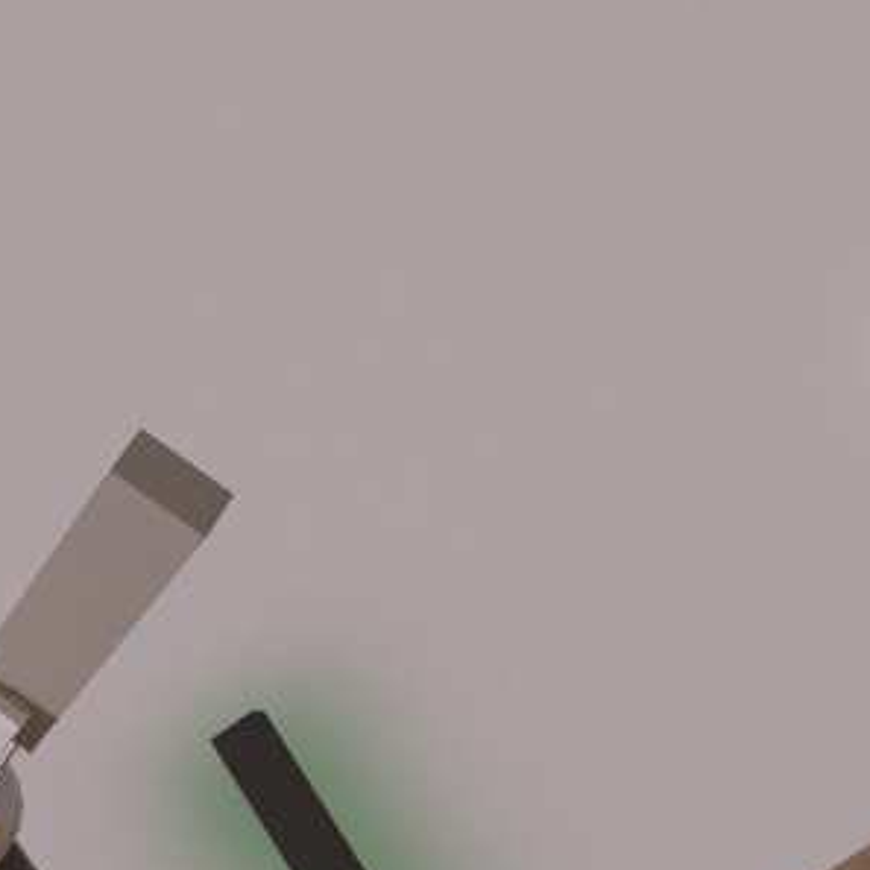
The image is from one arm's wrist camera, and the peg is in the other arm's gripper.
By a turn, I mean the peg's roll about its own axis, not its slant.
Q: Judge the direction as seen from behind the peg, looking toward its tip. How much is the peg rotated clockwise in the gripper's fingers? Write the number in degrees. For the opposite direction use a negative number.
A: 5
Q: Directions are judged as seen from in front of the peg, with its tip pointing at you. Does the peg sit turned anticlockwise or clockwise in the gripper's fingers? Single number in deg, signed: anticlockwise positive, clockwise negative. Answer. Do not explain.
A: 5
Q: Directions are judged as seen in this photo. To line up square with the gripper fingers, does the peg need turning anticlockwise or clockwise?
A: Clockwise
